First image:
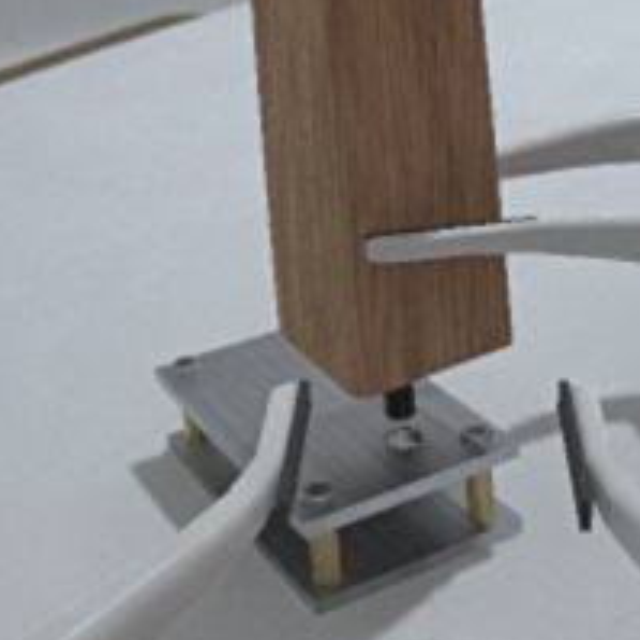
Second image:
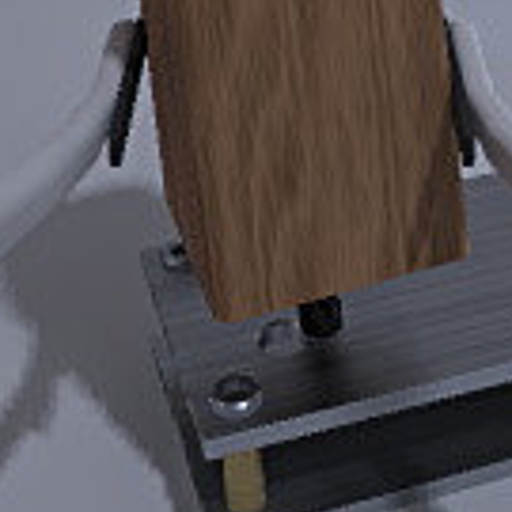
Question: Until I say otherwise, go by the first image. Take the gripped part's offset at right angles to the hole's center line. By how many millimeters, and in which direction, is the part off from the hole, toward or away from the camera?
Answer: 5.4 mm away from the camera

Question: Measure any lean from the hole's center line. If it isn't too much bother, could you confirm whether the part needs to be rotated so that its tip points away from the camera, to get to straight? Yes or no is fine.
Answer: No
